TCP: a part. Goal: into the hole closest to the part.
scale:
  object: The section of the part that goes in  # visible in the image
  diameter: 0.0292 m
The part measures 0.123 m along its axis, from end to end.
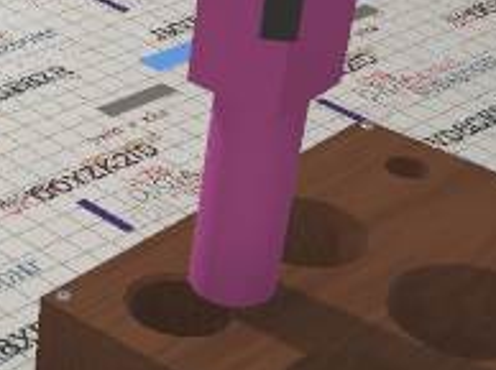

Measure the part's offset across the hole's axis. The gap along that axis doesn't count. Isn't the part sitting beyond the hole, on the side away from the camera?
Yes

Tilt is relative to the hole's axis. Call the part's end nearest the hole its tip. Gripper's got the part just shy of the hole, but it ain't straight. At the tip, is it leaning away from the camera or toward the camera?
Away

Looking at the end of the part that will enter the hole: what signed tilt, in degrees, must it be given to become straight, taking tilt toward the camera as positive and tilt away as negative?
5°
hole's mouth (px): [181, 304]
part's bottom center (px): [232, 279]
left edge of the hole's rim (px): [129, 296]
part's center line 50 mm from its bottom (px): [252, 155]
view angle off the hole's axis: 57 degrees
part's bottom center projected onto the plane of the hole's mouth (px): [231, 287]
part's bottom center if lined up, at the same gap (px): [182, 296]
